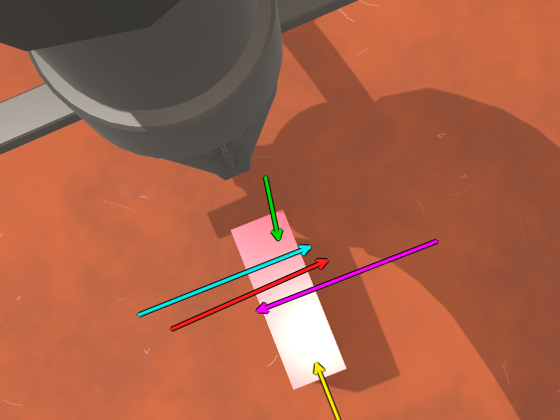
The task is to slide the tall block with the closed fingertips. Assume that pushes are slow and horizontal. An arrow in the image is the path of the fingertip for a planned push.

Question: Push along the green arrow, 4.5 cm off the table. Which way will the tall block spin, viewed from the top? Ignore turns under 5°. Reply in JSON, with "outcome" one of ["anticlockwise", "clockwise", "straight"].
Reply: {"outcome": "straight"}
